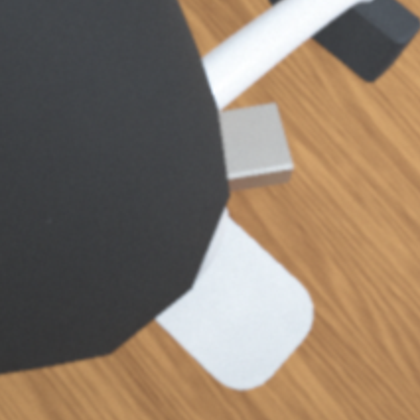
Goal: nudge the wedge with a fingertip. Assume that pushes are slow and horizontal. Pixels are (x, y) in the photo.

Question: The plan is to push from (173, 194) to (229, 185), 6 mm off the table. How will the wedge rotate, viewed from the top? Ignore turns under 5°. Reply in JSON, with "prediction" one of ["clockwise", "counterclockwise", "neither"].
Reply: {"prediction": "counterclockwise"}

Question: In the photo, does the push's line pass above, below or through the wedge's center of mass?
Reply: Below it

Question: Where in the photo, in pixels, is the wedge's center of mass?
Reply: (242, 155)

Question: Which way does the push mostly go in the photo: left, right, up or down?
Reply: right
